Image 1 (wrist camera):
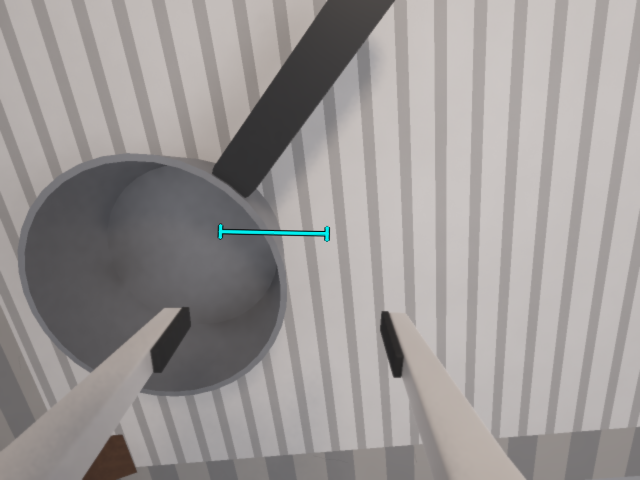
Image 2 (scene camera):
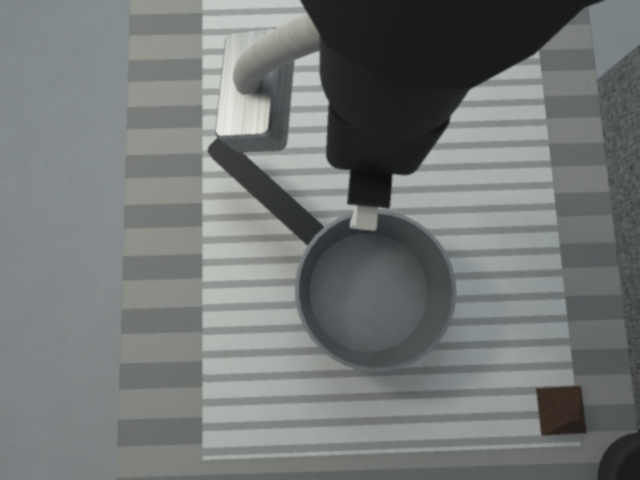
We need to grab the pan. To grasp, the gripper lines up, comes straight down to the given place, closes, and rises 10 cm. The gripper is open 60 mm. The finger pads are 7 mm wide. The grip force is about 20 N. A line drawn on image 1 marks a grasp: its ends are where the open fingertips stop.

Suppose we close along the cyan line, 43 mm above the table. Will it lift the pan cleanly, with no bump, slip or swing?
No.

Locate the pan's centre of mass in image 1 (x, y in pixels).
[188, 252]
